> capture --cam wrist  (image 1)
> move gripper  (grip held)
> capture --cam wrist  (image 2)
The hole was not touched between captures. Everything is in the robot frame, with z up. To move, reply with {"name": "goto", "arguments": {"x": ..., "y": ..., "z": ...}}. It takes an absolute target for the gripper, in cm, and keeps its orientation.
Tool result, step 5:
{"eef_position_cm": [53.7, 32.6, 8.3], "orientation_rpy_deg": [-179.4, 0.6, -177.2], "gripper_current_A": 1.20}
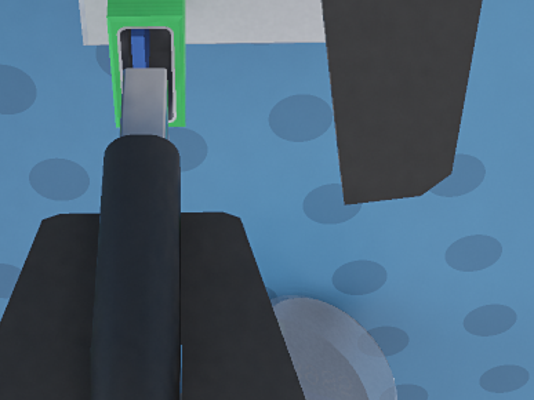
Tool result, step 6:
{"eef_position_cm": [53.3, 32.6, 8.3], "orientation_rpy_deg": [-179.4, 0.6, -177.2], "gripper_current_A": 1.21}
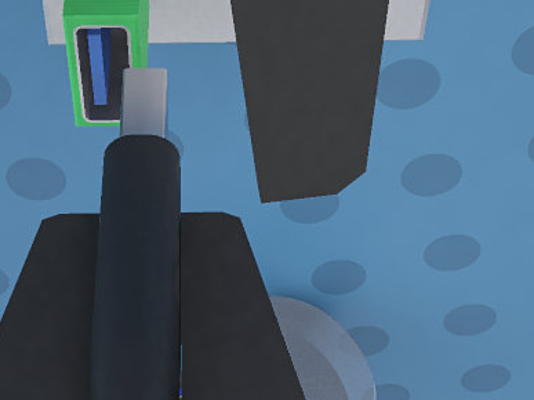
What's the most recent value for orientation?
[-179.4, 0.6, -177.2]
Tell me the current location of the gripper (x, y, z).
[53.3, 32.6, 8.3]
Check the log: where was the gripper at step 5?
[53.7, 32.6, 8.3]
